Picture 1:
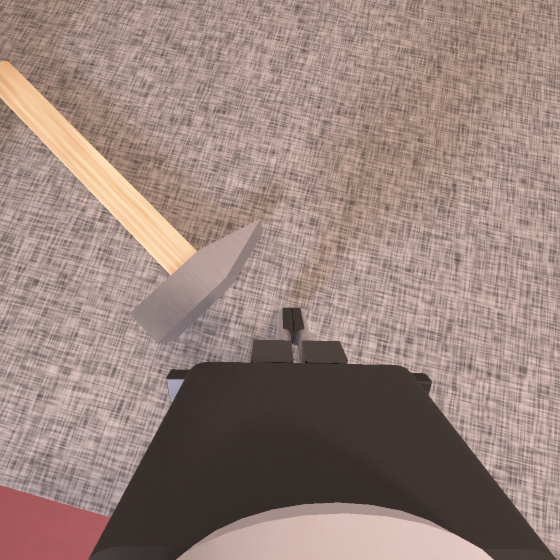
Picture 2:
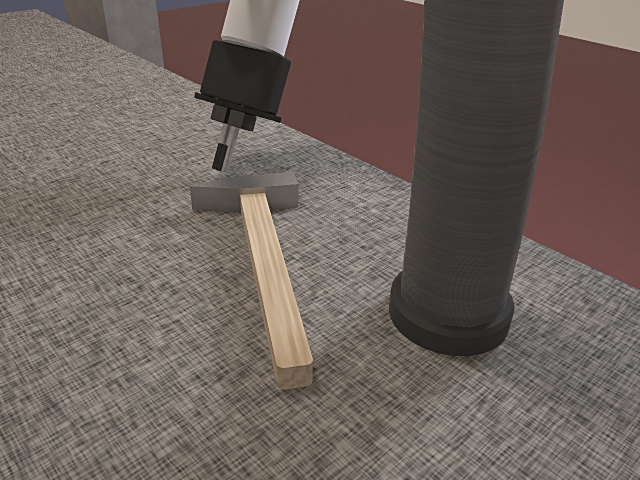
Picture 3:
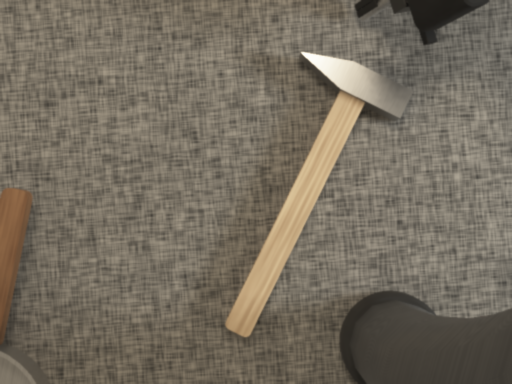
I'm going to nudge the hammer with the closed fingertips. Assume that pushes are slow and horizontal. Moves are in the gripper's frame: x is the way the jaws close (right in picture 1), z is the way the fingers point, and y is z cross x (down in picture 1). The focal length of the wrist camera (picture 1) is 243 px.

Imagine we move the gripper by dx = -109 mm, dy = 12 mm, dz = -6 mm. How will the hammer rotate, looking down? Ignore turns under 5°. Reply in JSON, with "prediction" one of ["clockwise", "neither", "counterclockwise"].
{"prediction": "clockwise"}

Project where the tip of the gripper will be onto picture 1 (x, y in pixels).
(128, 332)

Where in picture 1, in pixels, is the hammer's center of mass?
(184, 268)

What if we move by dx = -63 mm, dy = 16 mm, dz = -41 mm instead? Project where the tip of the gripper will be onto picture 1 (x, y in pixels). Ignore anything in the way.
(178, 373)
